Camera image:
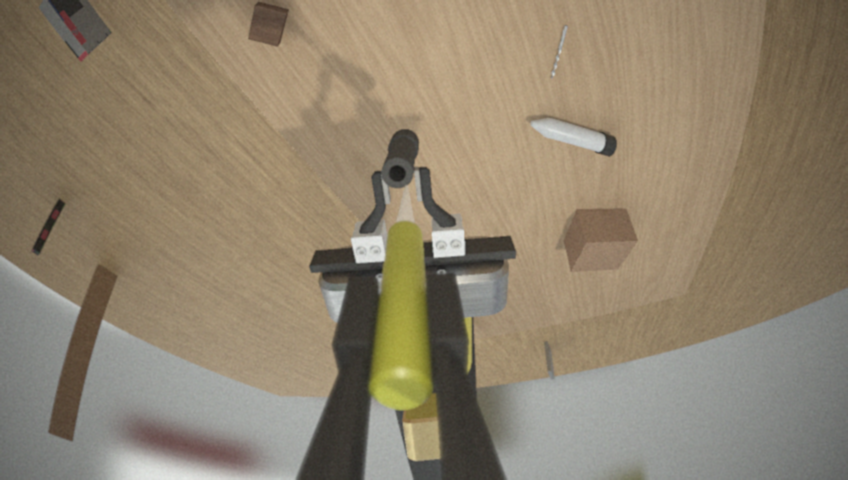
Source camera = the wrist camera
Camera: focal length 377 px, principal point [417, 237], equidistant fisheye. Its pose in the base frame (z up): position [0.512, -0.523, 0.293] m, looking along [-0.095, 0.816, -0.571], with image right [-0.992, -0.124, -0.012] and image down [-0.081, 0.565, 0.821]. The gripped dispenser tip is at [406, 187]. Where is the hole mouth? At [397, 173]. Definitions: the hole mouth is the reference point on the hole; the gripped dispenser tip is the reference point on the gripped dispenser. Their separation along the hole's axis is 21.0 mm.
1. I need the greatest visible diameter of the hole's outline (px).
18 px
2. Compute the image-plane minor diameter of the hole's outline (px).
17 px
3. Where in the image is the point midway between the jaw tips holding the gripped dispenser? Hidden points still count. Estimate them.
[403, 298]
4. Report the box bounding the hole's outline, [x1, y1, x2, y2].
[388, 165, 406, 181]
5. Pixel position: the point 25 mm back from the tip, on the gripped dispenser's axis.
[405, 208]
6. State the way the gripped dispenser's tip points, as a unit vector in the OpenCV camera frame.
[-0.02, -0.43, 0.90]
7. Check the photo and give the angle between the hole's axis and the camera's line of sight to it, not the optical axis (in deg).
17.4 degrees
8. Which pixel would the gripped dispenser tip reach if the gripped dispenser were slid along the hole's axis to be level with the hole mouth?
[408, 172]
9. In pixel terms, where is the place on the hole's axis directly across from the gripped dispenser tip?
[393, 188]
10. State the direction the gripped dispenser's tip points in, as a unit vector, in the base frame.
[-0.03, 0.49, -0.87]
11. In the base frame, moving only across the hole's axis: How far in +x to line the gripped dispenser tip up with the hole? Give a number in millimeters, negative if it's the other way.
5
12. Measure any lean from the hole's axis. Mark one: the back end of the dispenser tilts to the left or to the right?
right
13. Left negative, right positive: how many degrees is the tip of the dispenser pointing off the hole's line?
-1.9°
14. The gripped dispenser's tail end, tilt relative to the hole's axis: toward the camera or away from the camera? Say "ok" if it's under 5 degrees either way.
ok
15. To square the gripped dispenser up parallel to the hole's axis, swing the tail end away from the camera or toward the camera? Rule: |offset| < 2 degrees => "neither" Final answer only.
neither
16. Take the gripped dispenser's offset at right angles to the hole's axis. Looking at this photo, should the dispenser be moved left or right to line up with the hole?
It should be moved left.
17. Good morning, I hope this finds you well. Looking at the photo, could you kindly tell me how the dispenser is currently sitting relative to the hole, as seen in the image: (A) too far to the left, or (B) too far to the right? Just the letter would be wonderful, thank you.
B
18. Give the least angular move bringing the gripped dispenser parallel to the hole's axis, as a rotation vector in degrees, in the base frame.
[-1, 2, 1]
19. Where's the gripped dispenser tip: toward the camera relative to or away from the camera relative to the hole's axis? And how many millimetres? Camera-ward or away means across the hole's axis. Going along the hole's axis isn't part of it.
Toward, 2 mm
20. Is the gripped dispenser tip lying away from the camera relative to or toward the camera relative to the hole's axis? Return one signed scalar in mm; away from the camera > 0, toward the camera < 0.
-2
